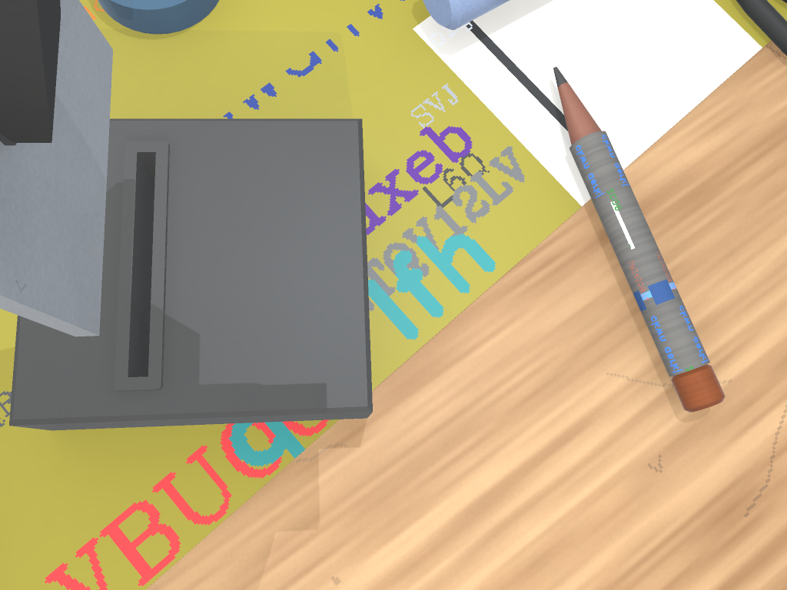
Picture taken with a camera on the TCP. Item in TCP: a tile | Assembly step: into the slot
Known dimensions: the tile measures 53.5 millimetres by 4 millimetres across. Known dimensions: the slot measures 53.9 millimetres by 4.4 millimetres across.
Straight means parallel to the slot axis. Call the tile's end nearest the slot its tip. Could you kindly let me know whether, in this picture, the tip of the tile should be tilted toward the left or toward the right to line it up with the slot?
The tip should be tilted toward the left.
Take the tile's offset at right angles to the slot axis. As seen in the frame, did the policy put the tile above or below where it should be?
Above
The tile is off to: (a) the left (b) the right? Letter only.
b
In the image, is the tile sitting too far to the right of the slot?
Yes
